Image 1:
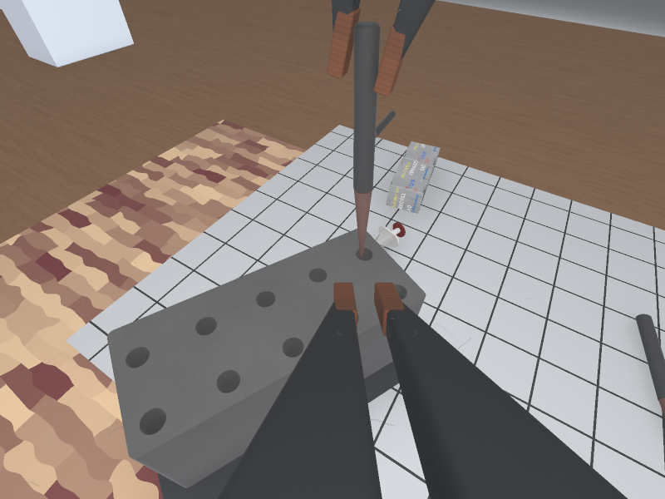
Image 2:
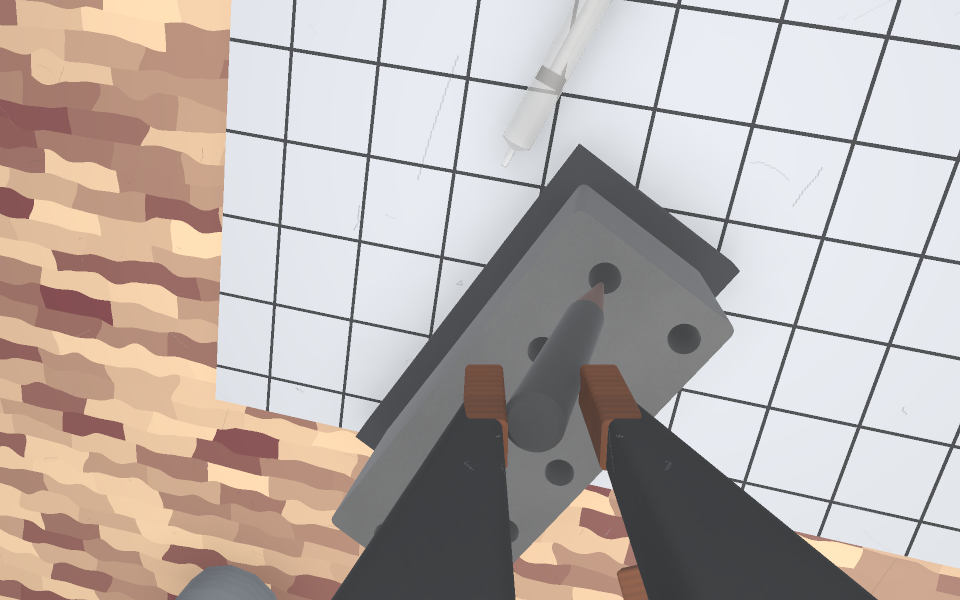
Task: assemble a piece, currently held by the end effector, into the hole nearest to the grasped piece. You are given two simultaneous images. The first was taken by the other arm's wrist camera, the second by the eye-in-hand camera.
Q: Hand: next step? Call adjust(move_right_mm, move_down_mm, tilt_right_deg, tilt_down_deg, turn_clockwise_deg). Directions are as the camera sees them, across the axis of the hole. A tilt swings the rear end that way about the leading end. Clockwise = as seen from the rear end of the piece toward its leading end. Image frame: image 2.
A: adjust(1.1, -2.2, 6, 4, 0)
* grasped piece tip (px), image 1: [361, 255]
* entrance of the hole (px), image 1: [364, 254]
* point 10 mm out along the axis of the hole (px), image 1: [365, 243]
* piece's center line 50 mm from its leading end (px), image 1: [363, 184]
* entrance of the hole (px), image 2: [604, 278]
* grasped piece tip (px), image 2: [600, 284]
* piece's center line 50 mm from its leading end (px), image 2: [583, 320]
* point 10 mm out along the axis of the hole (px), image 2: [605, 286]
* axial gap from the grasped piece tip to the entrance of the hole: 0 mm
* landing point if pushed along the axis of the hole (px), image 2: [600, 284]
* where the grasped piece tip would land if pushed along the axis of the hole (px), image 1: [361, 256]
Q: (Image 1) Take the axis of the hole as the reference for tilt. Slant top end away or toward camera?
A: toward
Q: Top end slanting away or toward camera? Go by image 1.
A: away
